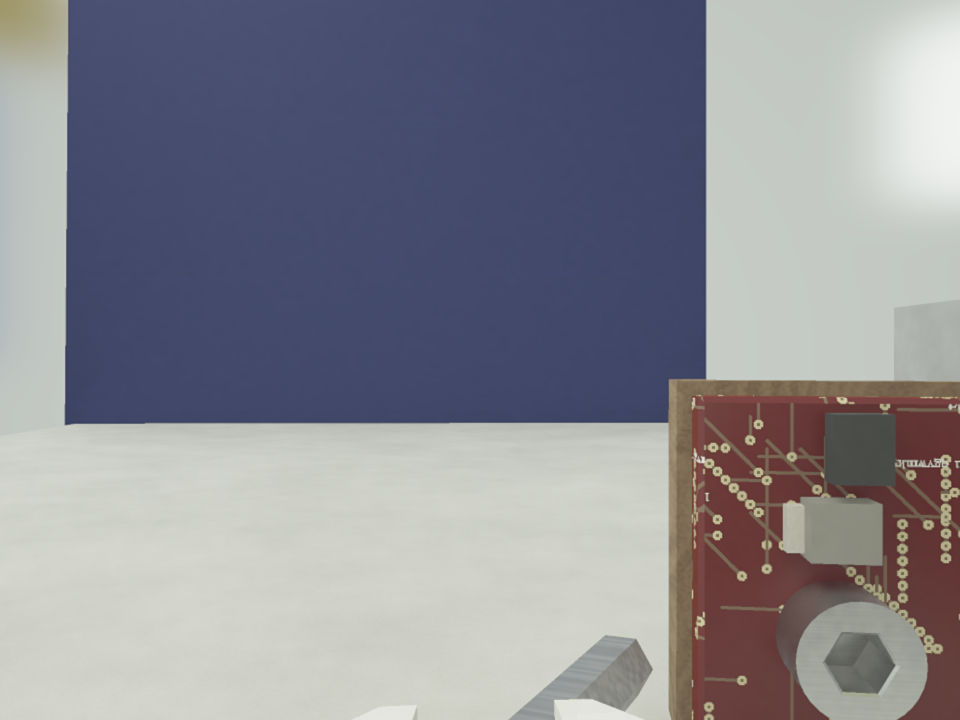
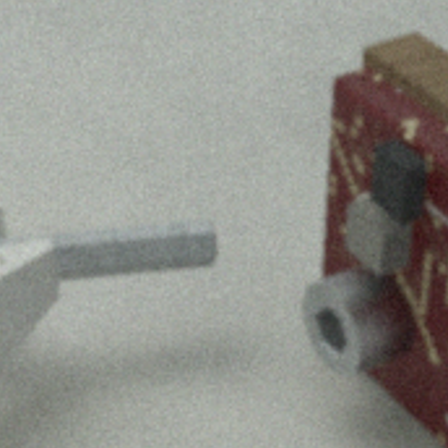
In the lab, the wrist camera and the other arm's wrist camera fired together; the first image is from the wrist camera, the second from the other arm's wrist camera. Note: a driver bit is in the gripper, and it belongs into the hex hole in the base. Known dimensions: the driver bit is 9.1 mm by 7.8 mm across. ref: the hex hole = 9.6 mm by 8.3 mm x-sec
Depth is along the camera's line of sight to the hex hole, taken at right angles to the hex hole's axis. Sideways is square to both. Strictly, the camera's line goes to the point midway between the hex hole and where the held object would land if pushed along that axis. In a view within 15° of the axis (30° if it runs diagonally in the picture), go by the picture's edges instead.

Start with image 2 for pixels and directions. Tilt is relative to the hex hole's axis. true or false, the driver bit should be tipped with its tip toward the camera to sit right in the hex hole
false
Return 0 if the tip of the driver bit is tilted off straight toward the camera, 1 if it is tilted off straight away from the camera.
0
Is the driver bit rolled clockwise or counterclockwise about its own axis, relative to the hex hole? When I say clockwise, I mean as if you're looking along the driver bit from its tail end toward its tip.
counterclockwise
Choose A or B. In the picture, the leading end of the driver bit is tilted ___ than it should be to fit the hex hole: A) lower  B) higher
A
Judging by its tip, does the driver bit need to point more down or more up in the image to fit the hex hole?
up
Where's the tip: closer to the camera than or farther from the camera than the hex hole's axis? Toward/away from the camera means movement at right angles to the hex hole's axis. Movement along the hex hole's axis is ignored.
farther
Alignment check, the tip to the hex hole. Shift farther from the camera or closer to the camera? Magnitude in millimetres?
closer, 24.9 mm
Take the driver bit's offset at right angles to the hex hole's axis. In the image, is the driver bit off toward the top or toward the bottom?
Top
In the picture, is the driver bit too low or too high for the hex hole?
It's too high in the picture.
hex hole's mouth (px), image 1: (861, 664)
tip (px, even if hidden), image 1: (622, 663)
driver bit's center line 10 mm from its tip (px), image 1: (599, 687)
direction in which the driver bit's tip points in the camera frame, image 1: [0.46, 0.02, 0.89]
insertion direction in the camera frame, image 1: [0.12, 0.01, 0.99]
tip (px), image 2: (213, 242)
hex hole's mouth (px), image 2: (330, 330)
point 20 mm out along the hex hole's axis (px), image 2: (234, 367)
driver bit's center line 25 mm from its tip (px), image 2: (84, 254)
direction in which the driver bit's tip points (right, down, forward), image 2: [0.99, -0.10, 0.12]
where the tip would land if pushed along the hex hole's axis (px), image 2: (231, 236)
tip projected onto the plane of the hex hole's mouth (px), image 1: (621, 653)
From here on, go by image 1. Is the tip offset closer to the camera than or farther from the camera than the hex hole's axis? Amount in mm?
closer, 16.2 mm
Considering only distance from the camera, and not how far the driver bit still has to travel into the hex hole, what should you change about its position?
Move it farther from the camera
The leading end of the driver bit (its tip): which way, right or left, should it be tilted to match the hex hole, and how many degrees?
Left, 17°
